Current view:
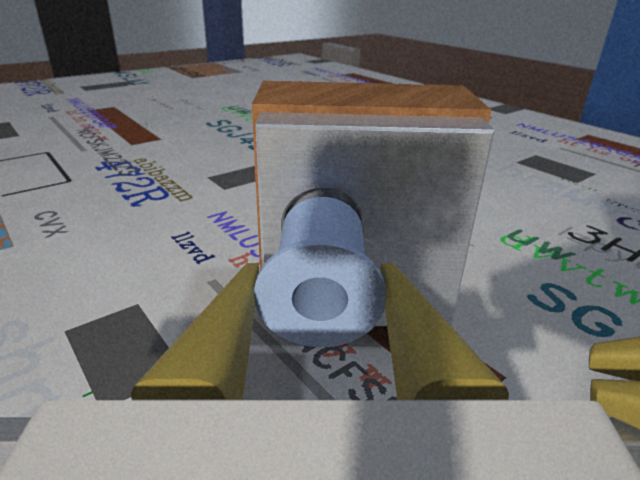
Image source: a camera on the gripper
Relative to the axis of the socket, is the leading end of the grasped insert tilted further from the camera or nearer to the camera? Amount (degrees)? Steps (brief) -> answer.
If it were straight, the grasped insert would be seen about 30° from end-on
It's seen about 32° from end-on
Its rear end leans 32 - 30 = 2° further from the camera, so its leading end points nearer to the camera
Final answer: nearer, 2 degrees

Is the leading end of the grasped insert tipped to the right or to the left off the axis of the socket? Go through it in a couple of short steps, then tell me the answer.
Leading end at (322, 232)
30 mm back along its center line: (320, 290)
If it were straight, that would be at (323, 287)
The difference has a component of 3.0 px to the left
At about 3.68 px/mm, that's 3.0 / 3.68 = 0.8 mm
Its rear end leans asin(0.8 / 30) = 2° that way, so its leading end points to the right
Final answer: right
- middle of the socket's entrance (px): (322, 226)
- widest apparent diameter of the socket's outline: 79 px
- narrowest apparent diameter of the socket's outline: 69 px
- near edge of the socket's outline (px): (322, 190)
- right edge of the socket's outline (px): (362, 225)
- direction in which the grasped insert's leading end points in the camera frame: [0.03, -0.54, 0.84]
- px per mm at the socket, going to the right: 3.0
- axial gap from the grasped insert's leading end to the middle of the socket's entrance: 4.3 mm
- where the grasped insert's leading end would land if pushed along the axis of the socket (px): (322, 225)
